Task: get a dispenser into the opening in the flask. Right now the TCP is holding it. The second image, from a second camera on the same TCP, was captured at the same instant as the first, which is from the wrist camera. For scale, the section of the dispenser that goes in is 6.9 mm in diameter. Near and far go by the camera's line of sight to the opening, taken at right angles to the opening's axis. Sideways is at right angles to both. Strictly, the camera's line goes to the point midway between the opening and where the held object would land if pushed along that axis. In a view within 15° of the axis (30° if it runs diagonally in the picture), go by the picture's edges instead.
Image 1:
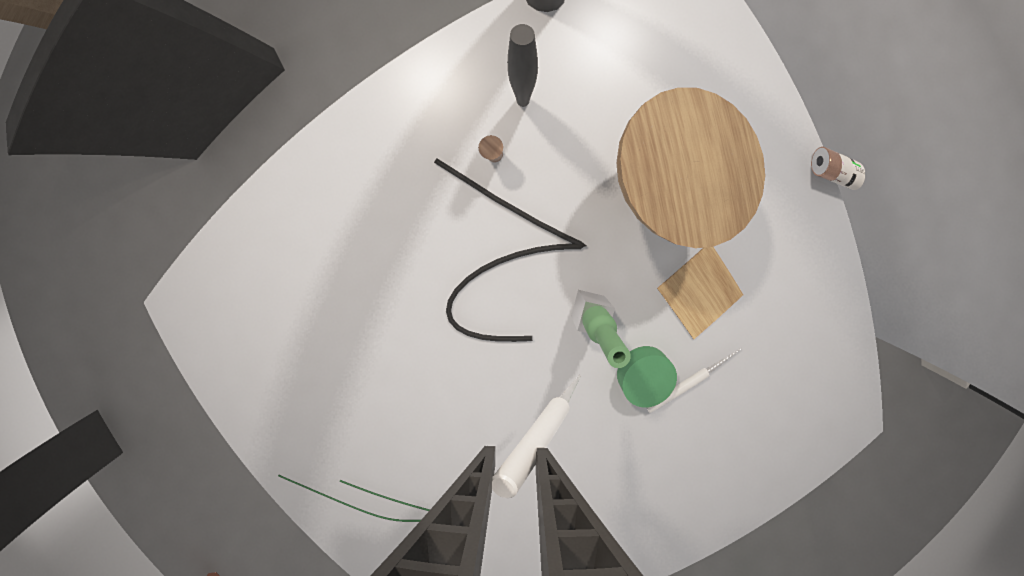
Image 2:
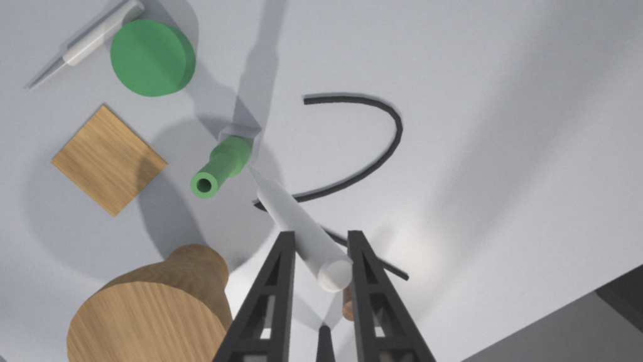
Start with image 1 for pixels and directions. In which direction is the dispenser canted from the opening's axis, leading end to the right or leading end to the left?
right

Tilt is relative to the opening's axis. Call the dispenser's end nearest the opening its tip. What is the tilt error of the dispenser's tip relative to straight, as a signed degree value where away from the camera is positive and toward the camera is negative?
+12°

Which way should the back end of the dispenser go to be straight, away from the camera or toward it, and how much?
Away from the camera, 12 degrees.

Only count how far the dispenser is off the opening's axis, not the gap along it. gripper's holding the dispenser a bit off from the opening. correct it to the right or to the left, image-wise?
to the right
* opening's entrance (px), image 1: (619, 357)
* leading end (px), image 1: (579, 375)
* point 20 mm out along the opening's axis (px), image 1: (626, 369)
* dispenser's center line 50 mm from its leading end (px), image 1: (557, 409)
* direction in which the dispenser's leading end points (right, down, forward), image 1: [0.38, -0.15, 0.91]
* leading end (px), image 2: (247, 164)
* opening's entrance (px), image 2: (203, 185)
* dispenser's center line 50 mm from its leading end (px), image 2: (271, 193)
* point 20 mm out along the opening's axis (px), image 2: (193, 197)
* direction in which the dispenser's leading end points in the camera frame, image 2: [-0.37, -0.28, 0.89]
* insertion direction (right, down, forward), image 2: [-0.01, -0.27, 0.96]
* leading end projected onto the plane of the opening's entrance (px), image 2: (247, 163)
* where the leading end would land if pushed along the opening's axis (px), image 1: (579, 374)
